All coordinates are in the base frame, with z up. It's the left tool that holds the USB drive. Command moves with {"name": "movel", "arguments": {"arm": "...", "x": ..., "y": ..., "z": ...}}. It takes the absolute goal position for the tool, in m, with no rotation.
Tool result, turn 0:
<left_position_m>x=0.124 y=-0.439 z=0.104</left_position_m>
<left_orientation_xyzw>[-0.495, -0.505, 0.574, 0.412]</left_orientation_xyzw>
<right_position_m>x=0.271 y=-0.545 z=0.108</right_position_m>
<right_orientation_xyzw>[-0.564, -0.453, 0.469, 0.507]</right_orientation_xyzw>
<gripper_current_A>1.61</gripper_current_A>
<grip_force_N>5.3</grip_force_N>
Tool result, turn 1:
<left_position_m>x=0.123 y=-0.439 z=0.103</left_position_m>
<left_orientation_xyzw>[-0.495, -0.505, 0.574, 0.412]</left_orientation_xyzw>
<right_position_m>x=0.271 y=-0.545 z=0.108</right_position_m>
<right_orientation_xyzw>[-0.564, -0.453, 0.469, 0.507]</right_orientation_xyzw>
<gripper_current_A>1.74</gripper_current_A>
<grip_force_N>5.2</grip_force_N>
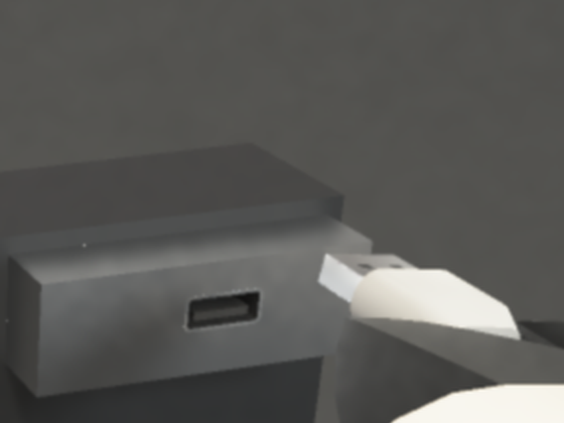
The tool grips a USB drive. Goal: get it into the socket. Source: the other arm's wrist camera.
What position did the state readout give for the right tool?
x=0.271 y=-0.545 z=0.108

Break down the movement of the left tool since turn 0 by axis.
x=-0.001 y=0.000 z=-0.001
